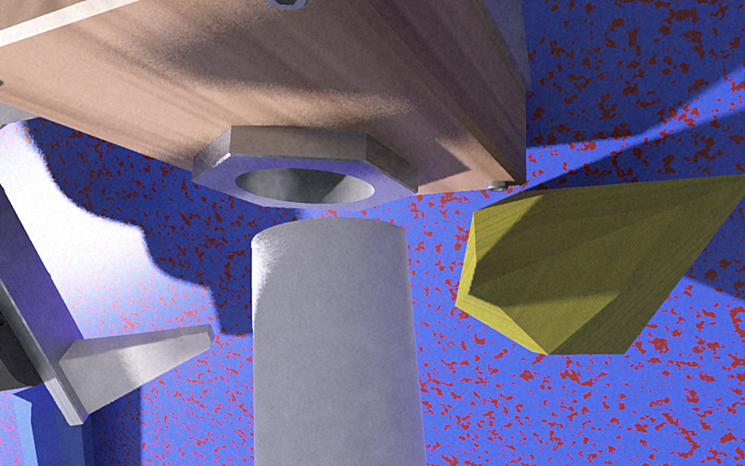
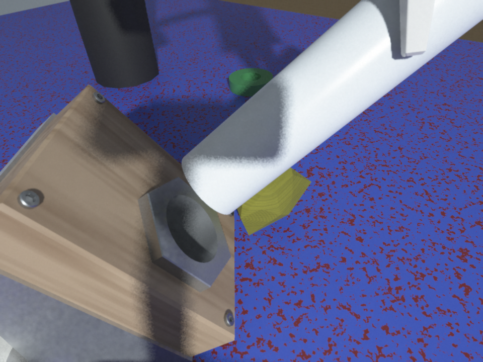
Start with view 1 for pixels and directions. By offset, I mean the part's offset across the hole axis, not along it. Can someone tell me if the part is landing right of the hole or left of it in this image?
It's landing right of it.

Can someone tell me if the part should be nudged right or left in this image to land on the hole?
It should be nudged left.

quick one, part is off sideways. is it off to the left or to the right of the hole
to the right

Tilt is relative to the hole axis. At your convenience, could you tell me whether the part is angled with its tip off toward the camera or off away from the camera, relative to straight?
Away

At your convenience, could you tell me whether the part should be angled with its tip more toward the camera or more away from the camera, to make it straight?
Toward

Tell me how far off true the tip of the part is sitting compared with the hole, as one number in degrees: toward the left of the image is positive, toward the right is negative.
5.5°

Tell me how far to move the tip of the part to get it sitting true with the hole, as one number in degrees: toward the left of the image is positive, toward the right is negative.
-5.5°

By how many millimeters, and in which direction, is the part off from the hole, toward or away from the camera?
11.5 mm toward the camera

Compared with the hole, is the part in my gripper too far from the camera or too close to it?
It's too close to the camera.

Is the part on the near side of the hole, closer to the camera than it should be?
Yes
